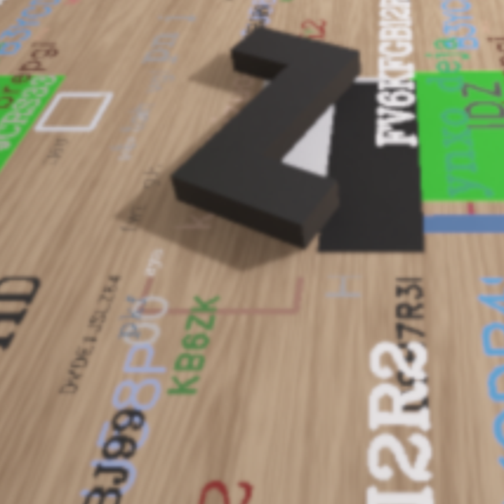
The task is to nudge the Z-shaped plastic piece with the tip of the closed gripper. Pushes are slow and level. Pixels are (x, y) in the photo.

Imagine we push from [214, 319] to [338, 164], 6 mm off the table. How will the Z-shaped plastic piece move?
It slides, and turns counterclockwise by about 20° (seen from above).
